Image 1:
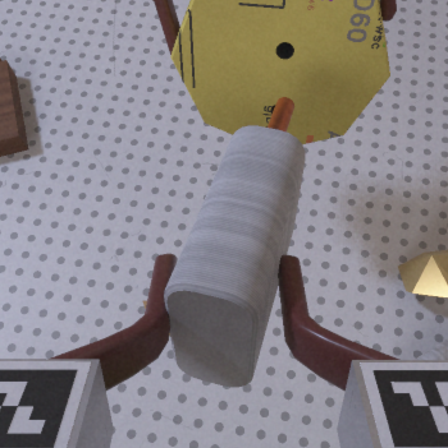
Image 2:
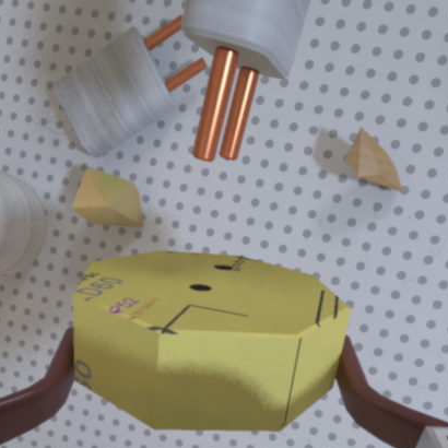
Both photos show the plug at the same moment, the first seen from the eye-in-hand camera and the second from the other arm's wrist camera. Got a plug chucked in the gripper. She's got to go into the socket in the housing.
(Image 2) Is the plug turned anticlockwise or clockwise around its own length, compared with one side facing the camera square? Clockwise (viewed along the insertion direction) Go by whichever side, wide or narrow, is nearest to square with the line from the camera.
Clockwise

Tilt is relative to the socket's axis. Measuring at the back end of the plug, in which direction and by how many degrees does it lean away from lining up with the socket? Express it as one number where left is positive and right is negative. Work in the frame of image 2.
-9°

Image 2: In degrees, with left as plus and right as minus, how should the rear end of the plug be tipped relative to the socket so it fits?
+9°

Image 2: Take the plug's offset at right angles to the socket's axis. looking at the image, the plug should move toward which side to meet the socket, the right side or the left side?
the right side

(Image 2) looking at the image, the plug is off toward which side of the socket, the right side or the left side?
the left side

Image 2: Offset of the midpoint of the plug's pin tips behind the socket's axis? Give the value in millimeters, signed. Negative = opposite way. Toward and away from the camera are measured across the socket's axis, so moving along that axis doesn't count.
-1.2

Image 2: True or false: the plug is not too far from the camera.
True

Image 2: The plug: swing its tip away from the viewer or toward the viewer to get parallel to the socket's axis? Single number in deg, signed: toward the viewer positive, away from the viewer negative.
+3

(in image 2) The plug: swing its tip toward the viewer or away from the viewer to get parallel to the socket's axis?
Toward

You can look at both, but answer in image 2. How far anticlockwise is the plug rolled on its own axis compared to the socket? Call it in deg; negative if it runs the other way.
0

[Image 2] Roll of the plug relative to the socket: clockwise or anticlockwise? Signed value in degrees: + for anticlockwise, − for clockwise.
0

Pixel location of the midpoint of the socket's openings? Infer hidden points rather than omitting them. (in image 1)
(281, 82)

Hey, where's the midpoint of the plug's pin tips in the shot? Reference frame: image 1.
(282, 136)

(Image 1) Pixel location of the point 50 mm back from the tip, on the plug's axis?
(226, 299)

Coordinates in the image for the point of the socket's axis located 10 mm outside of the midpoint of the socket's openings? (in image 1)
(279, 104)

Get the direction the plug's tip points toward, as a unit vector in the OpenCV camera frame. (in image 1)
[0.25, -0.76, 0.60]

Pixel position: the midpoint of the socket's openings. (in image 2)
(212, 276)

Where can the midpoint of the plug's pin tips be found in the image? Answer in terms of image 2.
(216, 159)

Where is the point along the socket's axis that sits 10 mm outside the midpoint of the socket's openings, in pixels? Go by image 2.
(217, 233)

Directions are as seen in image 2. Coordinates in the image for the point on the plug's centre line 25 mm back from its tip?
(250, 17)

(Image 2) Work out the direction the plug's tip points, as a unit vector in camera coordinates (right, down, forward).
[-0.24, 0.88, 0.42]

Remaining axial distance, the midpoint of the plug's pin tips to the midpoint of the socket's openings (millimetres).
25.3 mm

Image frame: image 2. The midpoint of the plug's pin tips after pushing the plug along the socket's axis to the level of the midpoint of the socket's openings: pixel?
(205, 277)

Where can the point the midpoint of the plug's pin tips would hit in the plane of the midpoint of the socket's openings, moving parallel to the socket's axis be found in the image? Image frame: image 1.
(287, 77)

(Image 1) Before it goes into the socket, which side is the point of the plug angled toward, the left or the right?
It's angled toward the right.

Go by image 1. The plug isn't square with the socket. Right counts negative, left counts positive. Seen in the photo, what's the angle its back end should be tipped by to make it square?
-9°
